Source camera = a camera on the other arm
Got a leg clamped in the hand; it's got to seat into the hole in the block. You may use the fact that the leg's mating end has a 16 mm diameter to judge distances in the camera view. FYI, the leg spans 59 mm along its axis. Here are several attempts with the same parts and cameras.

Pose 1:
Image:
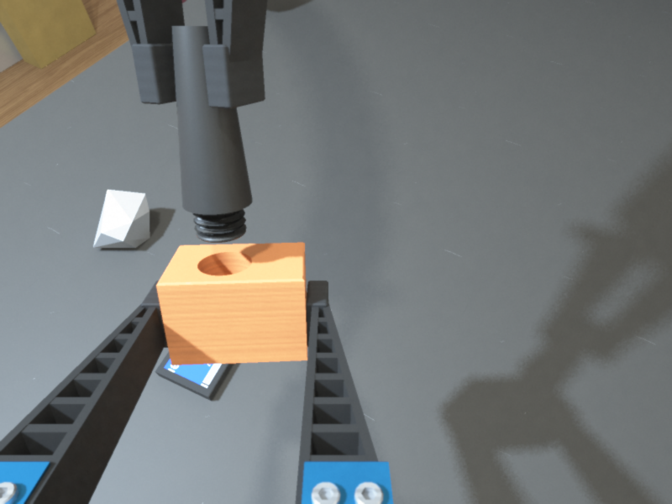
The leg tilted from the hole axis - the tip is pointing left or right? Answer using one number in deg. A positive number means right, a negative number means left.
0

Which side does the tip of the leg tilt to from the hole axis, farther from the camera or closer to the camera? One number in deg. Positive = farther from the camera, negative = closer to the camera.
0

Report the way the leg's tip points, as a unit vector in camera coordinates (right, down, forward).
[0.00, 0.90, 0.43]

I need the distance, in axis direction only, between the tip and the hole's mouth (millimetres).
10 mm

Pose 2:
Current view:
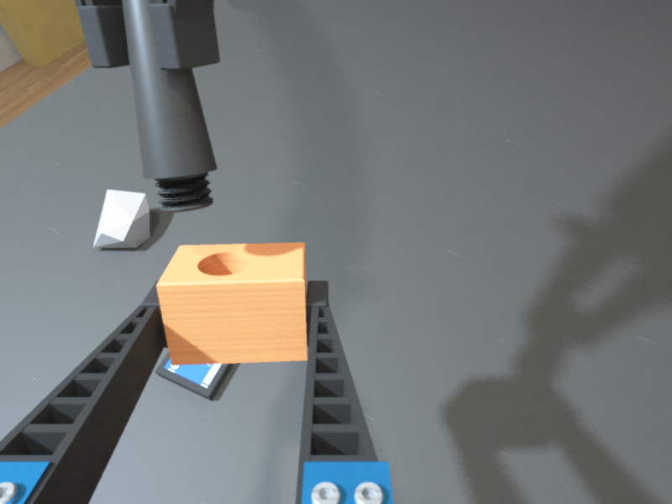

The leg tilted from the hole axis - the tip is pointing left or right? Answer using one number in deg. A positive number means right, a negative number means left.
3

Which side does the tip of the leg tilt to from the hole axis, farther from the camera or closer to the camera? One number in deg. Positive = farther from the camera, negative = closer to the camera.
-10

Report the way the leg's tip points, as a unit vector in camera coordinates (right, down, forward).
[0.09, 0.95, 0.28]

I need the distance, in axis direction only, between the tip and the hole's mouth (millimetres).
20 mm

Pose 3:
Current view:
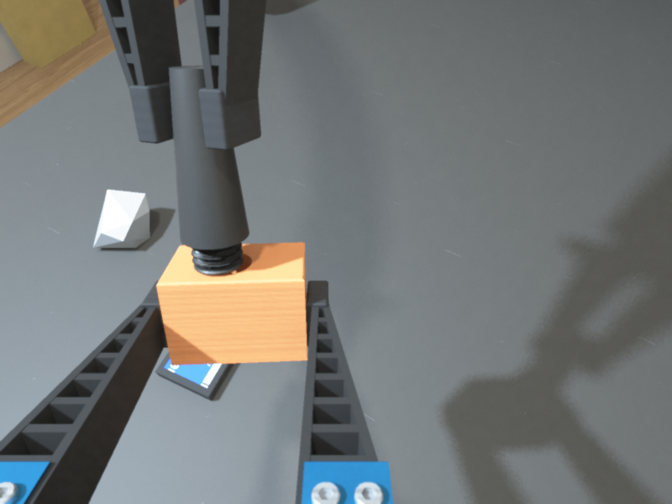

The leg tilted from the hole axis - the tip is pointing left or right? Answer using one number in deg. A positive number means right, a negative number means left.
0

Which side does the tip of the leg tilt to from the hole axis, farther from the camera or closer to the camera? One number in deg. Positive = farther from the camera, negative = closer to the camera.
0

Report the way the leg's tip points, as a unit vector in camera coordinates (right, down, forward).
[0.00, 0.90, 0.43]

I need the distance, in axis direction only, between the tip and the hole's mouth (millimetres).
1 mm

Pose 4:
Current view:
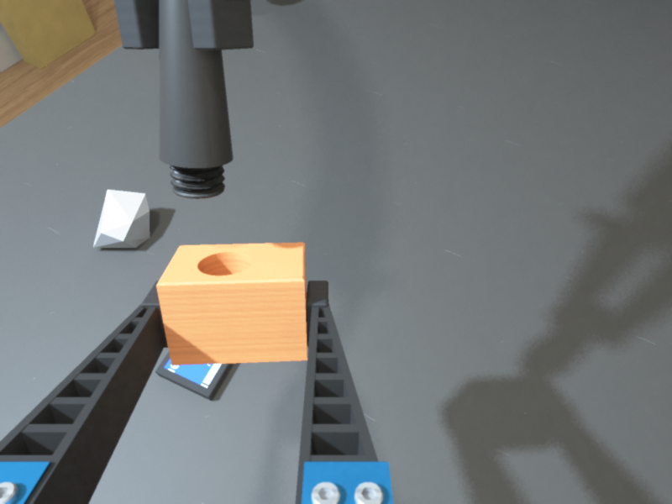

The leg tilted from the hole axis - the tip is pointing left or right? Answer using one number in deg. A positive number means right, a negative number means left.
-4

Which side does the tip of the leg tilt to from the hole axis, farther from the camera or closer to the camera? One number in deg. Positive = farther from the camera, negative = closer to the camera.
3

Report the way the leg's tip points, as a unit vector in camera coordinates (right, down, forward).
[-0.08, 0.89, 0.45]

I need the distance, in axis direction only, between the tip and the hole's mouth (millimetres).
24 mm

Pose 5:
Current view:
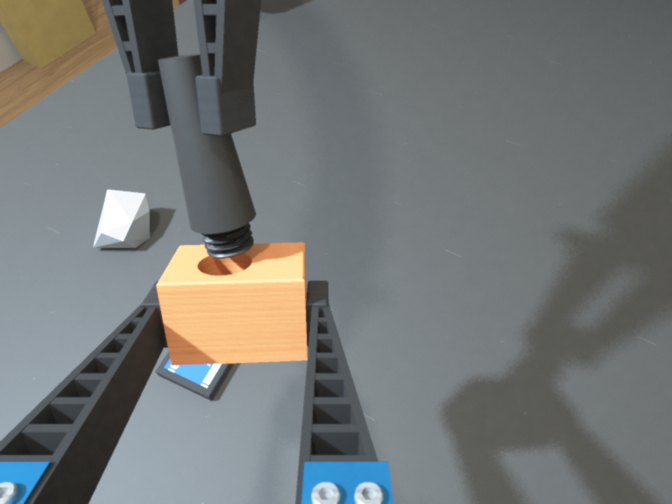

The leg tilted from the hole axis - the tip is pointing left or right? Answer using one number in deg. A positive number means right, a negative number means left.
7

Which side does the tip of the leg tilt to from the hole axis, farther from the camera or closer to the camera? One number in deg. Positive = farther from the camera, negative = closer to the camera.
0

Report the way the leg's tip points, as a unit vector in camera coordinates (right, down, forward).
[0.12, 0.88, 0.45]

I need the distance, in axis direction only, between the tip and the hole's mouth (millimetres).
4 mm

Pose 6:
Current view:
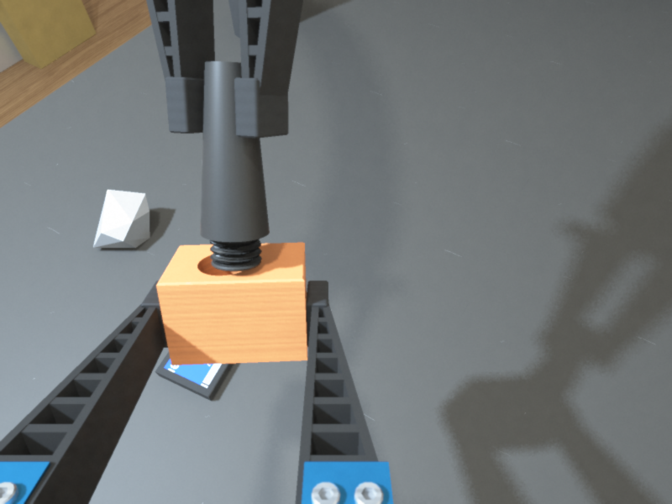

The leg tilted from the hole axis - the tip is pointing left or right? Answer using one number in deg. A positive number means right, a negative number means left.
-4

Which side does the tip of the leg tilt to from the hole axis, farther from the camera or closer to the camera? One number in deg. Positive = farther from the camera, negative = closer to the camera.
-7

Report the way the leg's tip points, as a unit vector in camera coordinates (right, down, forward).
[-0.03, 0.95, 0.31]

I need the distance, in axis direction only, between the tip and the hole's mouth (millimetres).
2 mm

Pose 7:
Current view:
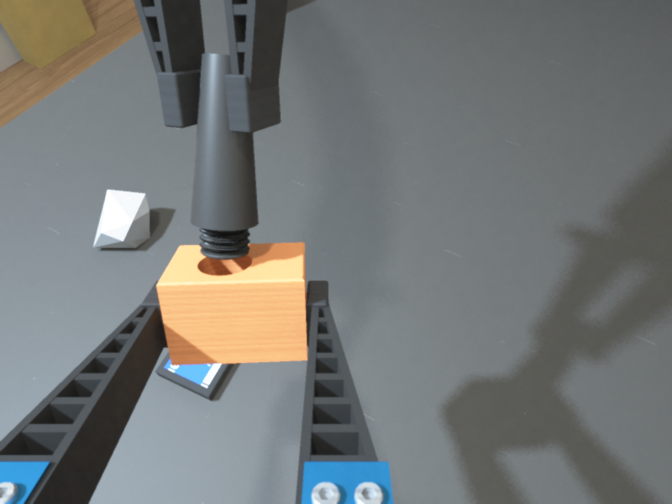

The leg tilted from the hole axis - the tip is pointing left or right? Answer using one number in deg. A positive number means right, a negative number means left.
-6

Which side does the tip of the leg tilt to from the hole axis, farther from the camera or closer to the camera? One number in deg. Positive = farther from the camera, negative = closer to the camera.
-6

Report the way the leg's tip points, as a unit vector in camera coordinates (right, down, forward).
[-0.08, 0.95, 0.30]

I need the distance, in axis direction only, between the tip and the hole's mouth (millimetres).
4 mm

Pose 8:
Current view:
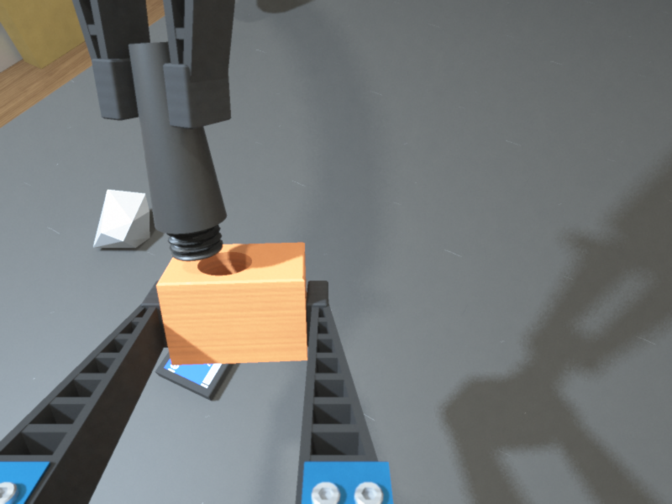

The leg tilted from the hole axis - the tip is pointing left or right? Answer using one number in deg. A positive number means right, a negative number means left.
3

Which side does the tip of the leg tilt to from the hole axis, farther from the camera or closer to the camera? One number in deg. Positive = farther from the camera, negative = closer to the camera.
-1

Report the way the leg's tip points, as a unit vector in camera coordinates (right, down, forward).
[0.06, 0.90, 0.42]

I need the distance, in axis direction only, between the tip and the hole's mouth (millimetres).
7 mm
